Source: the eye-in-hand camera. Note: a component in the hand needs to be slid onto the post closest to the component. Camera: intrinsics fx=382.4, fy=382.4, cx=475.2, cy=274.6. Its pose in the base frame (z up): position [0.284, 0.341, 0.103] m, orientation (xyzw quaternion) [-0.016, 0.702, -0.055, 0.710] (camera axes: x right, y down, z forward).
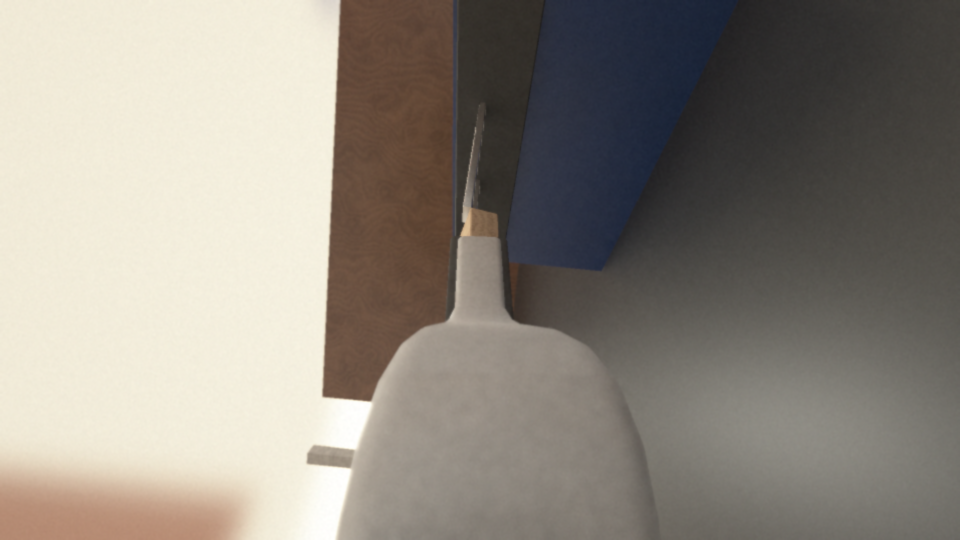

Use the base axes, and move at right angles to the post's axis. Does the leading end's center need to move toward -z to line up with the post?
No
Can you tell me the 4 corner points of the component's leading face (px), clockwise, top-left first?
(470, 206), (497, 213), (484, 243), (459, 237)
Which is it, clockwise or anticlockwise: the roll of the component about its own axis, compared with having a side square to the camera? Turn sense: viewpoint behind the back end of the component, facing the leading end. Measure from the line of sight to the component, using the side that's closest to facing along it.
Clockwise
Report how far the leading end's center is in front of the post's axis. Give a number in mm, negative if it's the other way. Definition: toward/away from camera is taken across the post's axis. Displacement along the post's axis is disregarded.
1
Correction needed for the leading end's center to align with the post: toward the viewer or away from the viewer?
Away
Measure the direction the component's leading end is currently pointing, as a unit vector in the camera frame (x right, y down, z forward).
[0.00, -0.74, 0.68]
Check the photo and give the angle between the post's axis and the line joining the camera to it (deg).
43.7°
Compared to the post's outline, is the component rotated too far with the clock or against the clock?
with
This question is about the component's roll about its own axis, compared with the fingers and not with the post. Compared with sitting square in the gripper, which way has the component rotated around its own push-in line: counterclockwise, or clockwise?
It has rotated clockwise, by 14.0 degrees.
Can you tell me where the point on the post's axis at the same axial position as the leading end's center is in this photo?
(465, 226)
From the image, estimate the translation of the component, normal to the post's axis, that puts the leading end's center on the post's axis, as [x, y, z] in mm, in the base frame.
[0.4, 0.3, 3.2]
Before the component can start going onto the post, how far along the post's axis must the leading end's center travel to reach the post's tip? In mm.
4 mm
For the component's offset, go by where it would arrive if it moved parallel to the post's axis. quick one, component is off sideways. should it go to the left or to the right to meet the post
to the left
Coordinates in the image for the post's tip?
(466, 214)
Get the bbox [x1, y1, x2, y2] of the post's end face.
[462, 206, 471, 223]
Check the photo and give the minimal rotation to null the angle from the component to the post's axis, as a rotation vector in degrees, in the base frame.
[4, 3, -5]
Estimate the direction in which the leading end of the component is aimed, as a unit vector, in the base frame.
[0.64, -0.77, 0.08]
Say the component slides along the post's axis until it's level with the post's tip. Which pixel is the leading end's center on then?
(479, 214)
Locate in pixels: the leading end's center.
(478, 225)
